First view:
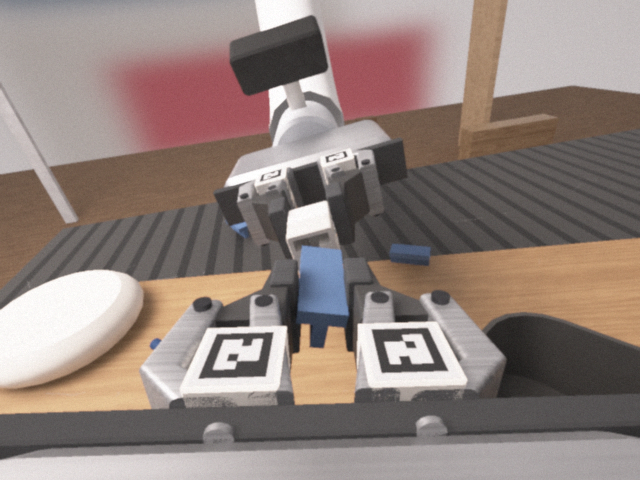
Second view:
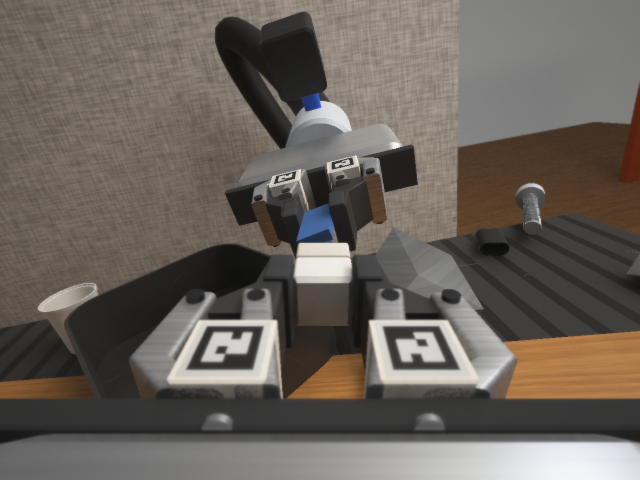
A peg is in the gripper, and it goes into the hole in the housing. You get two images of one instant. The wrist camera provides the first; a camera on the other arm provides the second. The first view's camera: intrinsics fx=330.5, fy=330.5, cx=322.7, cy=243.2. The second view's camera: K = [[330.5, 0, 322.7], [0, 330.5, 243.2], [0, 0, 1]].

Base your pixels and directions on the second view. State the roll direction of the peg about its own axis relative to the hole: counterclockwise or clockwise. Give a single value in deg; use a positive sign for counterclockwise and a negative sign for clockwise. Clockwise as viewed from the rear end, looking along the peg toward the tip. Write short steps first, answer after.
Across its tip, its midline runs from (303, 255) to (335, 243)
Matched to the hole, that would run from (302, 249) to (336, 249)
So it's rolled about 23° clockwise
Final answer: -23
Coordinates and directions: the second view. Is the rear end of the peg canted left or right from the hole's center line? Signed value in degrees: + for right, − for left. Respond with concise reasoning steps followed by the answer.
Tip at (319, 249)
30 mm back along its center line: (322, 222)
If it were straight, that would be at (320, 222)
The difference has a component of 2.2 px right
At about 2.02 px/mm, that's 2.2 / 2.02 = 1.1 mm
Its rear end leans asin(1.1 / 30) = 2° that way, so its tip points left
Final answer: 2
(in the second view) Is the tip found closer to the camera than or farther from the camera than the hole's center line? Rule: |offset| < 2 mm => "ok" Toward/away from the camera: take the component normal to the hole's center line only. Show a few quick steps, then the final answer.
The second view: tip at (319, 249), hole at (323, 264)
The first view: tip at (319, 263), hole at (315, 251)
Let g be the gap along the axis, d the offset away from the second view's camera, and s the offset to the right in the second view
s ≈ -1.6 mm
In the second view it looks 6.2 mm out along the axis: 0.48 g - 0.88 d - 0.01 s = 6.2
In the first view it looks 4.6 mm out along the axis: 0.54 g + 0.82 d + 0.2 s = 4.6
Solving: g = 10.8 mm, d = -1.1 mm
Final answer: ok
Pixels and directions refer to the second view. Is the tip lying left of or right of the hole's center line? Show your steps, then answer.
Tip at (319, 249), hole at (323, 264)
Gap along the axis ≈ 10.8 mm
Pushed straight in, it lands at (319, 262)
Its miss has a component of 4.1 px left
Scale that way ≈ 2.6 px/mm
Offset = 4.1 / 2.6 = 1.6 mm
Final answer: Left
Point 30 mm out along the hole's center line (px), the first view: (317, 300)
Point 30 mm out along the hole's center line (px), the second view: (323, 233)
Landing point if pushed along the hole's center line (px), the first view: (317, 248)
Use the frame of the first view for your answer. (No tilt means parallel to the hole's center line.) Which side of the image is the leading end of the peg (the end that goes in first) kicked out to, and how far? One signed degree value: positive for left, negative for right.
-2°
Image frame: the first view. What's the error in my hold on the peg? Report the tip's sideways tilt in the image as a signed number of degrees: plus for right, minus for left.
2°
